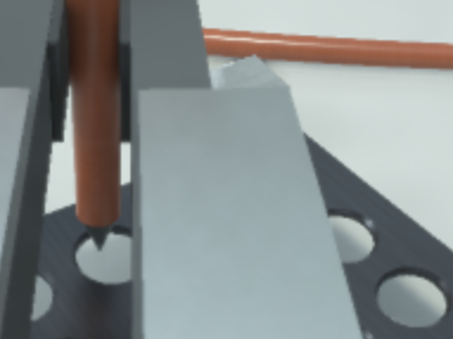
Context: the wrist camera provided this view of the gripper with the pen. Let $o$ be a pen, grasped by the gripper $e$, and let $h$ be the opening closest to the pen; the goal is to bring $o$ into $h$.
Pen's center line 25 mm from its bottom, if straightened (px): (101, 173)
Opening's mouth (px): (112, 253)
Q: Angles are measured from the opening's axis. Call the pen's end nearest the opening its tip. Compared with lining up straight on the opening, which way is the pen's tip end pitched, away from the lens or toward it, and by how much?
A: Toward the lens, 3°
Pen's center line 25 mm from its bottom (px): (97, 169)
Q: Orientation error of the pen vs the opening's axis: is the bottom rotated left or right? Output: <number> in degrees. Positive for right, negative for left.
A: 2
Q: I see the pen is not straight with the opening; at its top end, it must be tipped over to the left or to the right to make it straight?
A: It must be tipped to the right.
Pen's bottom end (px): (99, 249)
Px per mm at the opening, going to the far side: 3.2
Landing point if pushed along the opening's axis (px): (99, 253)
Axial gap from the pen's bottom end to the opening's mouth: 1 mm
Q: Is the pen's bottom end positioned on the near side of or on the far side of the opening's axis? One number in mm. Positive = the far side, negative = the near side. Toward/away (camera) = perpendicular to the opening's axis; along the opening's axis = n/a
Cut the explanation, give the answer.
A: 0
